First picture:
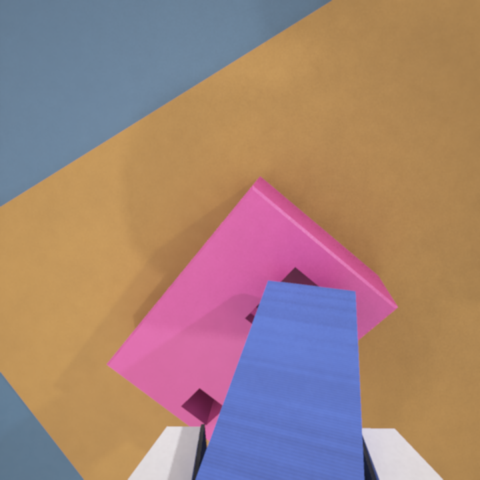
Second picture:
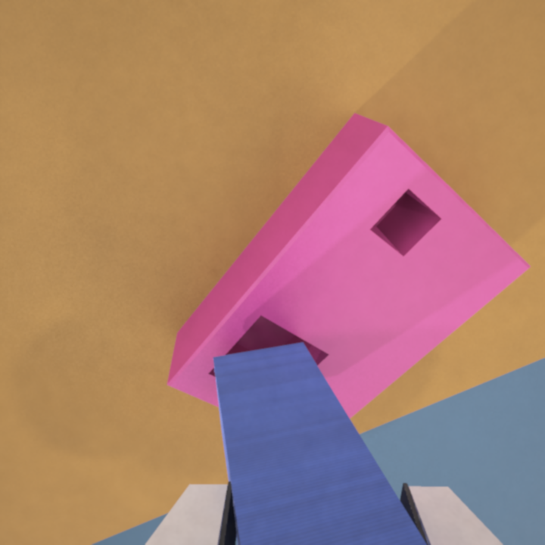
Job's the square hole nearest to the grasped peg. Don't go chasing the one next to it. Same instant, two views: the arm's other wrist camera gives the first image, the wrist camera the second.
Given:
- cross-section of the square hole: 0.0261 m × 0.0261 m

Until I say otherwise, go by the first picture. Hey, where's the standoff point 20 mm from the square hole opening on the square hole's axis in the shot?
(299,355)

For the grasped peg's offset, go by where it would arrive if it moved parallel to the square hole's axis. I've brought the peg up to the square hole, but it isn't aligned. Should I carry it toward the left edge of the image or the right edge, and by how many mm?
The left edge, 3.3 mm

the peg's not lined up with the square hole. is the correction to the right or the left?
to the left

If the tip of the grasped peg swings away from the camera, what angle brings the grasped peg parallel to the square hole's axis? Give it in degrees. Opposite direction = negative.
9

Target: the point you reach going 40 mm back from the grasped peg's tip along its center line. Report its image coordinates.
(290,438)

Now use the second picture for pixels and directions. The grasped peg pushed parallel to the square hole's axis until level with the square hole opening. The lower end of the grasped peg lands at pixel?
(259,373)

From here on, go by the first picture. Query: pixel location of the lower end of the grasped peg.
(308,316)

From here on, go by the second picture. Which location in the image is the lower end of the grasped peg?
(260,385)

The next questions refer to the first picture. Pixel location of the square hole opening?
(298,317)

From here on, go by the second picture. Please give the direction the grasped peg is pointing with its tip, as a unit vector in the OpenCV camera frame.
[-0.23, -0.32, 0.92]

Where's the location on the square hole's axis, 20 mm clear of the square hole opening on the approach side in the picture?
(276,420)

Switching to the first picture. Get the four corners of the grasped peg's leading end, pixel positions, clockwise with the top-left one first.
(272,281), (350,291), (342,349), (272,337)

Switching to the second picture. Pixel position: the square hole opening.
(269,364)

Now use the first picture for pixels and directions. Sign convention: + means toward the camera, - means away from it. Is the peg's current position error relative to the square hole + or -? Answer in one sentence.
The error is +.

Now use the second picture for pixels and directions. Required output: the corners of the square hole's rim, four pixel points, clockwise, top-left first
(261,315), (329,354), (275,405), (208,373)

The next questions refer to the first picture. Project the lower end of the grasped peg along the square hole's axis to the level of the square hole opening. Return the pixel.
(307,308)

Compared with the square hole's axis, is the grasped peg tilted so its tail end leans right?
no

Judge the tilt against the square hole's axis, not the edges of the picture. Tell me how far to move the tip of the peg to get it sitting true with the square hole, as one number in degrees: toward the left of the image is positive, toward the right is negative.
9°
